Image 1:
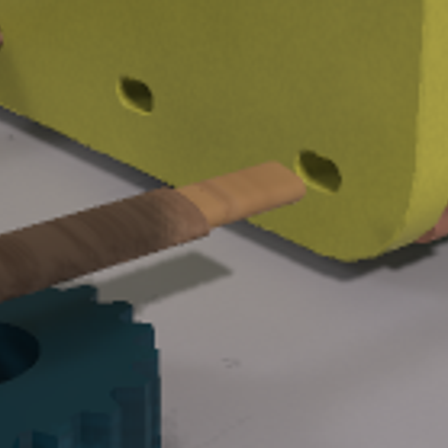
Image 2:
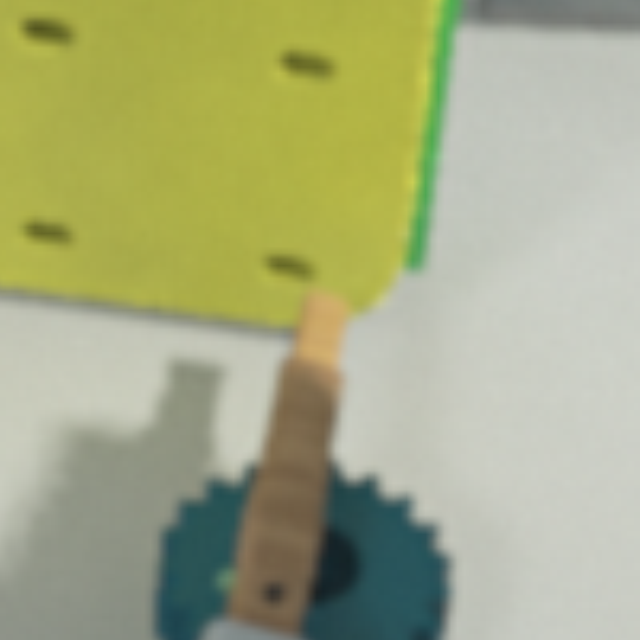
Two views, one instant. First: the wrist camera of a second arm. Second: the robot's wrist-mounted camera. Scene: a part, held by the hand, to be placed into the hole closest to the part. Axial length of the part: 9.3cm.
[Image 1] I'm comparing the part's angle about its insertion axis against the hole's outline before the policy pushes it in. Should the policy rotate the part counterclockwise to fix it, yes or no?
Yes.
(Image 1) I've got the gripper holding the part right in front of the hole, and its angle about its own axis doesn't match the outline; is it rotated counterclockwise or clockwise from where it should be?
It's rotated 10° clockwise from where it should be.
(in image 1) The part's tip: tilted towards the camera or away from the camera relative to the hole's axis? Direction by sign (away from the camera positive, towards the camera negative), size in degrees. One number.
1
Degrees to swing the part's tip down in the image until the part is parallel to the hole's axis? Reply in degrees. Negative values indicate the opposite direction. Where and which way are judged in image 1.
-1
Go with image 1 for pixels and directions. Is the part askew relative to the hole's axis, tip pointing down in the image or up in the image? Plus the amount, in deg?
Down, 1 deg
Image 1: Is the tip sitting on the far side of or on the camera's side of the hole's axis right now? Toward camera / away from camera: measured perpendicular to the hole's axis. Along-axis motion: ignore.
Camera's side
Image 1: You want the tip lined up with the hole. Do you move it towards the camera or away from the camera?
Away
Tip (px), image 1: (286, 180)
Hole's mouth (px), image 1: (317, 171)
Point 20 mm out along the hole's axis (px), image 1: (177, 217)
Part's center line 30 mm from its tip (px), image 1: (47, 253)
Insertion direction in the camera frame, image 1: [0.71, -0.24, 0.67]
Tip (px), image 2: (326, 302)
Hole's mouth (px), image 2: (289, 269)
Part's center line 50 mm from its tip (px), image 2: (271, 579)
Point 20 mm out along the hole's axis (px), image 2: (266, 365)
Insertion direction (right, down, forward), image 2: [0.16, -0.55, 0.82]
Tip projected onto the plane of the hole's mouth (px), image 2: (335, 255)
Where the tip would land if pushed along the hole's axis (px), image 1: (356, 157)
